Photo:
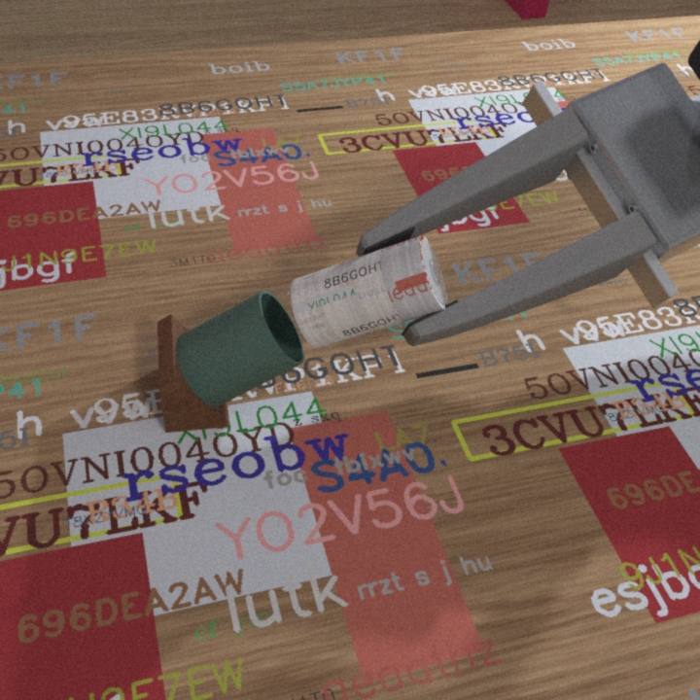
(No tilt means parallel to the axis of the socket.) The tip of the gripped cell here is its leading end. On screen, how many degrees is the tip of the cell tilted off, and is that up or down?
9°, up
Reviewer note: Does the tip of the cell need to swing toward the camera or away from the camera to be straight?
The tip needs to swing 5° toward the camera.
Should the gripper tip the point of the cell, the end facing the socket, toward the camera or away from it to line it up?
Toward the camera
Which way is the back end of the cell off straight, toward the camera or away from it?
Toward the camera, by 5°.
